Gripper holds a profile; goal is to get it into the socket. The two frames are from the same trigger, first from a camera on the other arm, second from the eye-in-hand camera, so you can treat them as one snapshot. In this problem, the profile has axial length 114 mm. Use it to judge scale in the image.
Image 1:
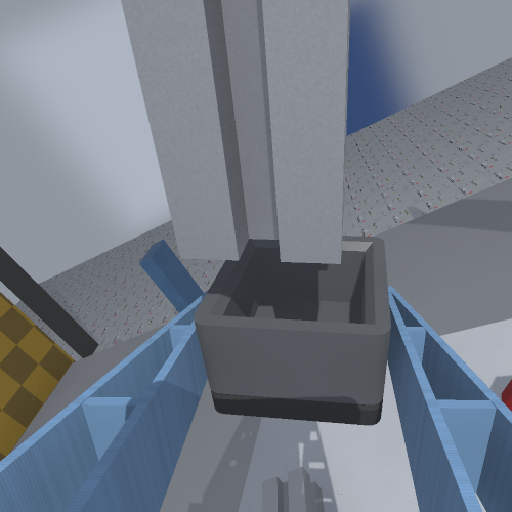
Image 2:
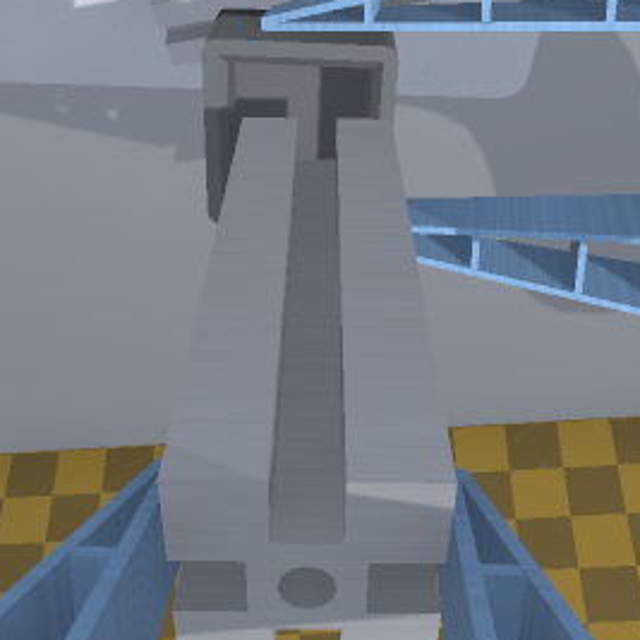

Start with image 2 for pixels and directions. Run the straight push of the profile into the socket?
No. Move the profile 4.7 mm to the left and 4.8 mm nearer to the camera. Then slide it straight in.
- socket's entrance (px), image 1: [301, 273]
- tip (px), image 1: [273, 224]
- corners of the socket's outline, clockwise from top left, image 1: [255, 241], [365, 245], [365, 317], [220, 309]
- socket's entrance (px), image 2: [298, 140]
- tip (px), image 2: [316, 189]
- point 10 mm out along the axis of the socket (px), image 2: [296, 156]
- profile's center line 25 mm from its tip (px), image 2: [315, 240]
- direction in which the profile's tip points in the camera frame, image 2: [0.00, -0.58, 0.81]
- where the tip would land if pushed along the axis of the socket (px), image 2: [317, 163]
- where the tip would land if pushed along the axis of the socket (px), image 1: [278, 282]
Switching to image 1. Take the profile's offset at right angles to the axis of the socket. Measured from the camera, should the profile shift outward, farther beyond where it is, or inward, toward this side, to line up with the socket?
Outward
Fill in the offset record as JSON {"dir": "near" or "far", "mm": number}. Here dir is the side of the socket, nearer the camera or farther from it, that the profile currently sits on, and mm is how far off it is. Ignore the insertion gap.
{"dir": "near", "mm": 3.4}
